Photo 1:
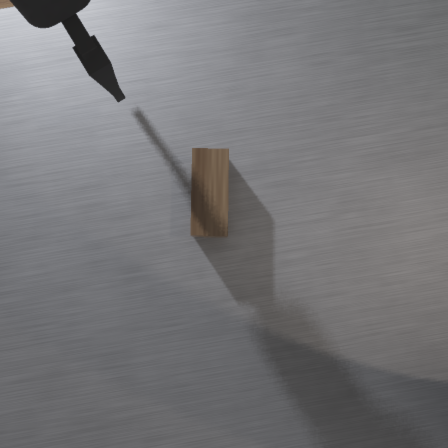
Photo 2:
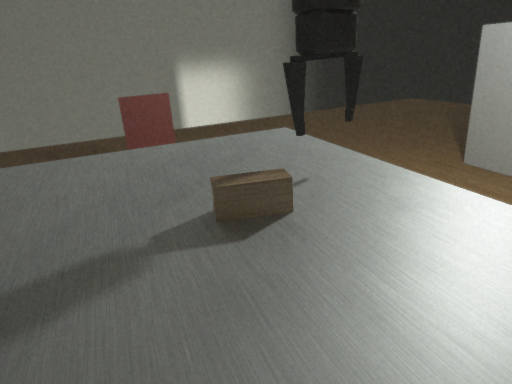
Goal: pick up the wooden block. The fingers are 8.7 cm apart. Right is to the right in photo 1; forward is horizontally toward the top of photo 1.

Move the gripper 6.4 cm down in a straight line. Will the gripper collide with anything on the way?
Yes.
